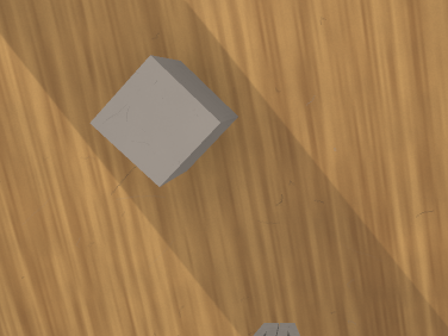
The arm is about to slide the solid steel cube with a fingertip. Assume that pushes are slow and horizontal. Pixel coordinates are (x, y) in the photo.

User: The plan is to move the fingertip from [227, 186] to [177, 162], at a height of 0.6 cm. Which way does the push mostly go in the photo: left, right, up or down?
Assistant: left

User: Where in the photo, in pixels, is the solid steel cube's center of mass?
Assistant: [170, 119]

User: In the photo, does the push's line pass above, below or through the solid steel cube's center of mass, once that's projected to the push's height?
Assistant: Below it

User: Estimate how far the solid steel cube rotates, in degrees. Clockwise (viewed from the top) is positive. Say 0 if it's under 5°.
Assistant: 32
